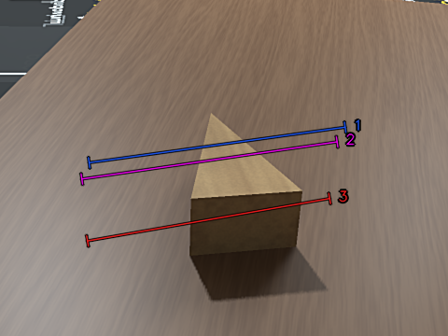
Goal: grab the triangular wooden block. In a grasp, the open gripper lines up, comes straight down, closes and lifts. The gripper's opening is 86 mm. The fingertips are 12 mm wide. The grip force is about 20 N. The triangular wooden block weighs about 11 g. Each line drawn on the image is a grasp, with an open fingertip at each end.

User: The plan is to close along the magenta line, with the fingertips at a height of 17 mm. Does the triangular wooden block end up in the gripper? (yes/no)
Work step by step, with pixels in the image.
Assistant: Open fingertips: (81, 179) and (337, 141)
Way in: clear.
The fingers overlap it by 2 mm from their tips.
Width at the pads: 20 mm
Once gripped, the pads press on it about 15° from head-on.
Weight: about 11 g
Center of mass: (232, 191), 8 mm horizontally from the middle of where it's gripped
The pads can hold that.
Answer: yes
